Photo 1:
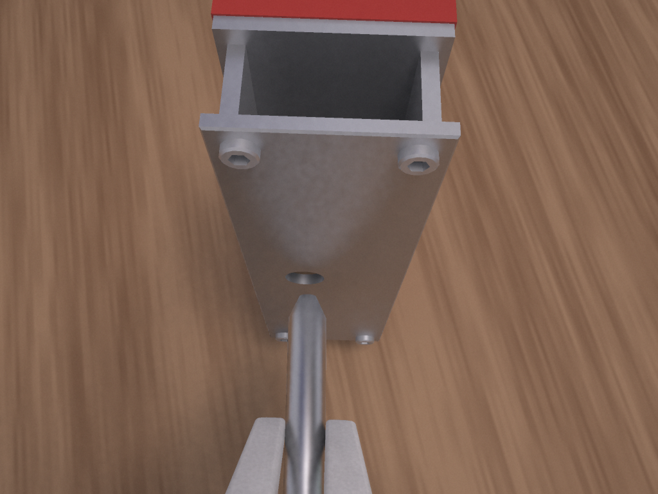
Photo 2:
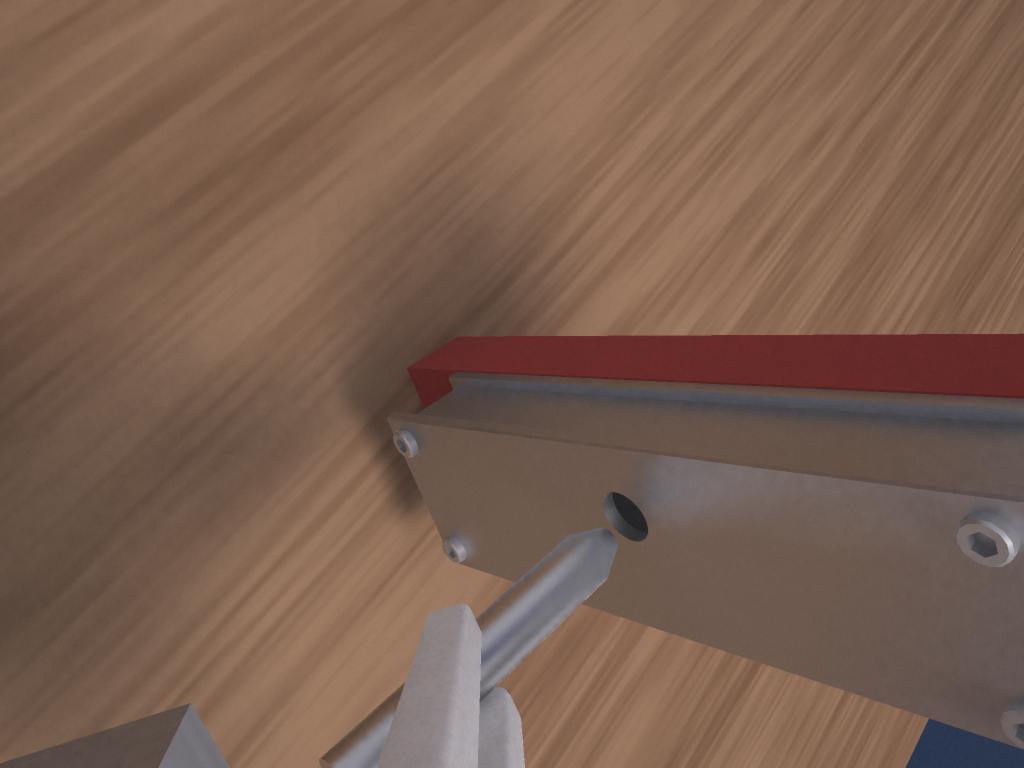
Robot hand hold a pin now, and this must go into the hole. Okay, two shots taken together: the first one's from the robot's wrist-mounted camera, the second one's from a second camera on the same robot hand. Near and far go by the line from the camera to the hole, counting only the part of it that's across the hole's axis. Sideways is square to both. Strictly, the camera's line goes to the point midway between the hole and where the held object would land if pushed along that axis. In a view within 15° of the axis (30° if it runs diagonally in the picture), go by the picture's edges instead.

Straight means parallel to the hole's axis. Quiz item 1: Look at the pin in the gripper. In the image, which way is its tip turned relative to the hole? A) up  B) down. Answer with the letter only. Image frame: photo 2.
A
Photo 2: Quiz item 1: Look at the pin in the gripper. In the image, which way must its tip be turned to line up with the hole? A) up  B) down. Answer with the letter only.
B
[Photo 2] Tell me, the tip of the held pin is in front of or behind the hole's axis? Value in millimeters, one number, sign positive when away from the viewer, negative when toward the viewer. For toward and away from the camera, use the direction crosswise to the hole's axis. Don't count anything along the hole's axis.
+0.5
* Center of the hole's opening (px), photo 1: [304, 278]
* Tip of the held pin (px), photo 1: [307, 296]
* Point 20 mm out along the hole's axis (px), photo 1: [300, 357]
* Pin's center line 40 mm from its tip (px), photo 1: [304, 468]
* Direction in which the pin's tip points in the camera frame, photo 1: [0.00, -0.93, 0.38]
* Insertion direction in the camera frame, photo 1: [0.03, -0.93, 0.37]
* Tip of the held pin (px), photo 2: [608, 538]
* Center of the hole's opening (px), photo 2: [624, 516]
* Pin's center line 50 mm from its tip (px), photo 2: [376, 753]
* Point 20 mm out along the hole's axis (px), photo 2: [543, 587]
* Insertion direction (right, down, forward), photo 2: [0.70, -0.48, 0.53]
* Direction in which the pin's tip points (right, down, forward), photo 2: [0.69, -0.50, 0.53]
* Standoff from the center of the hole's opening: 4.9 mm
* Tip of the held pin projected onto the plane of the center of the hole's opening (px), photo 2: [626, 521]
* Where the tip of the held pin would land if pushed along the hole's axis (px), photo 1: [308, 278]
